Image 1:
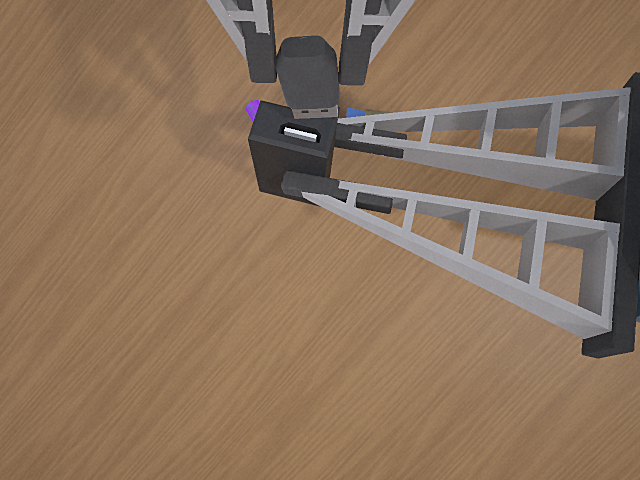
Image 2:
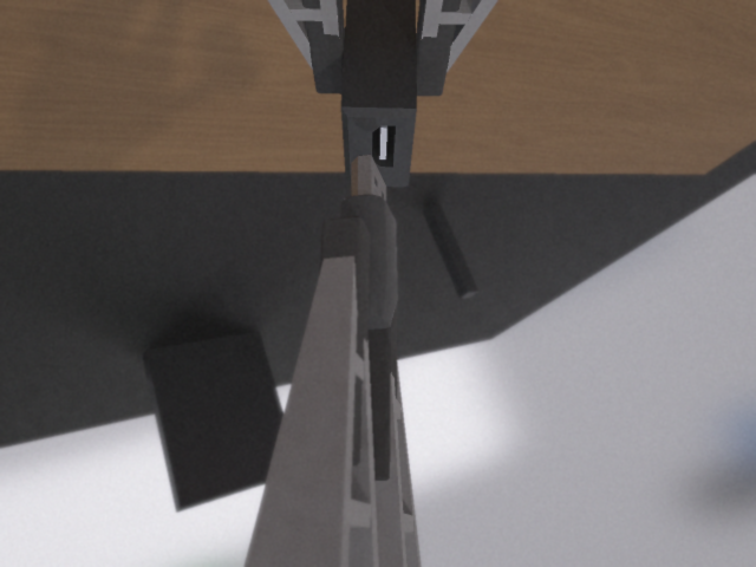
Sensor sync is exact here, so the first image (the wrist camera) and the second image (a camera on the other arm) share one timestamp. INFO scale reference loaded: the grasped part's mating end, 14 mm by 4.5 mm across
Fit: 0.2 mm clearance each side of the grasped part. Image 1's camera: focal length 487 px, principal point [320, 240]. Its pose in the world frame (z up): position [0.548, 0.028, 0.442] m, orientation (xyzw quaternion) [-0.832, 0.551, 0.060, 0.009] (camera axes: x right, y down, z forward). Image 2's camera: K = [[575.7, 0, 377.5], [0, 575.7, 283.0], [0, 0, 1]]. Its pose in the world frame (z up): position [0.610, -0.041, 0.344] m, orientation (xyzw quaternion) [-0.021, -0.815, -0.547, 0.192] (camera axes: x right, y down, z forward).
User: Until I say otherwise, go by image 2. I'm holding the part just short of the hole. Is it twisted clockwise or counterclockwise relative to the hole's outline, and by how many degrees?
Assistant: Counterclockwise, 14 degrees.
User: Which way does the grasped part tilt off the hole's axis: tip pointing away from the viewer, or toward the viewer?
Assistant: Toward
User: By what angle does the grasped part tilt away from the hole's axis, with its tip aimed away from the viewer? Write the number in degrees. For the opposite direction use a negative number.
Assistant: -8
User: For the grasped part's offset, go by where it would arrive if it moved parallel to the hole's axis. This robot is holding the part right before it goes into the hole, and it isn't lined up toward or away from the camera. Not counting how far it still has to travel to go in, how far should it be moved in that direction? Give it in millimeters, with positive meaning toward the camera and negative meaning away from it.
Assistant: -4.5 mm
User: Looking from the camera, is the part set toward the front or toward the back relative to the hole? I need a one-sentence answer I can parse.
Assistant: It is set toward the front.
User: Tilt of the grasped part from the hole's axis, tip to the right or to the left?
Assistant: Left
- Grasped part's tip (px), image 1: [316, 112]
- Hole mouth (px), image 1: [300, 131]
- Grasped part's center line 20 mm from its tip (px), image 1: [308, 74]
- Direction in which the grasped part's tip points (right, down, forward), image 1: [0.10, 0.28, 0.95]
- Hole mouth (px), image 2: [383, 147]
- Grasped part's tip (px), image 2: [368, 171]
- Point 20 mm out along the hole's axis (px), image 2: [382, 225]
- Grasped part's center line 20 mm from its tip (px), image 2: [369, 262]
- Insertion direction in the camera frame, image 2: [0.02, -0.91, 0.41]
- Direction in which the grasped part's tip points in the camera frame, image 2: [-0.01, -0.96, 0.29]
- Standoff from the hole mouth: 9.6 mm
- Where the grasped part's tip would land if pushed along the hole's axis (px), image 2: [369, 133]
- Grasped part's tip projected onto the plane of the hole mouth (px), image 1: [315, 127]
